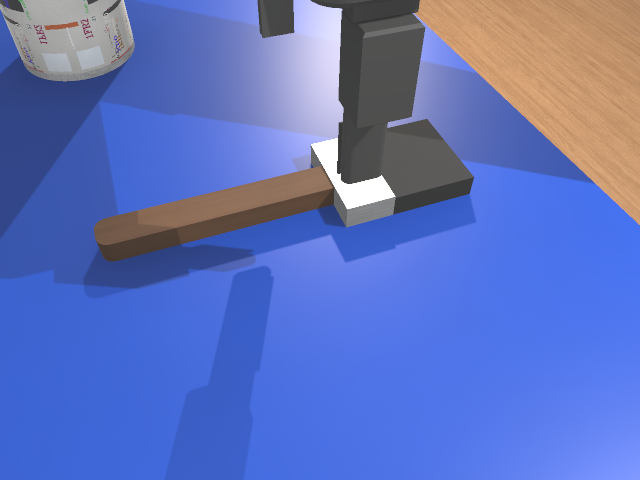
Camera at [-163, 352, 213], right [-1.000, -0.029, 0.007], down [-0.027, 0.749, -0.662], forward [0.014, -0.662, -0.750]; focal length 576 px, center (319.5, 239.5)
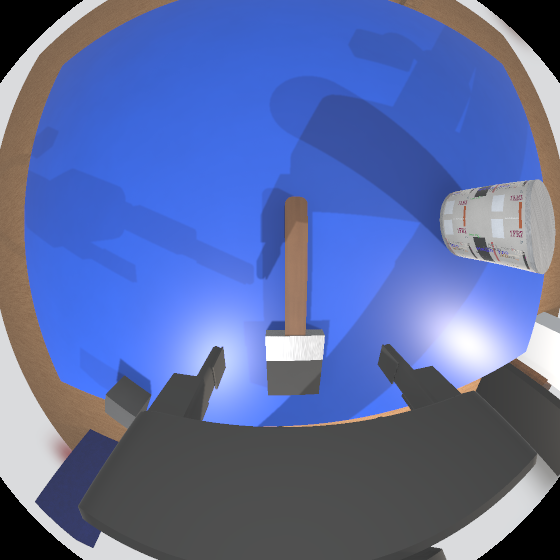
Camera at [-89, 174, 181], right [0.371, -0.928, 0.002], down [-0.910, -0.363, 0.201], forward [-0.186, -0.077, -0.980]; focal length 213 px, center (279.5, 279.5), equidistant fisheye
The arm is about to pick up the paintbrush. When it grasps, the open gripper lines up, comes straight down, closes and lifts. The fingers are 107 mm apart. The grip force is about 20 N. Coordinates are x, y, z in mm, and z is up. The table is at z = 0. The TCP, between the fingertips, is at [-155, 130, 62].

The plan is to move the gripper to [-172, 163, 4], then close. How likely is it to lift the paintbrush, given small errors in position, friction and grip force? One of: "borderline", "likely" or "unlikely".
unlikely

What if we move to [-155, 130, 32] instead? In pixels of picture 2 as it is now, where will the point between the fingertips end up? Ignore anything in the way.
[301, 338]

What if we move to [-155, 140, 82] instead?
[292, 373]

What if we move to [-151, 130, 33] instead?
[303, 336]

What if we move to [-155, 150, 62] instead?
[277, 350]
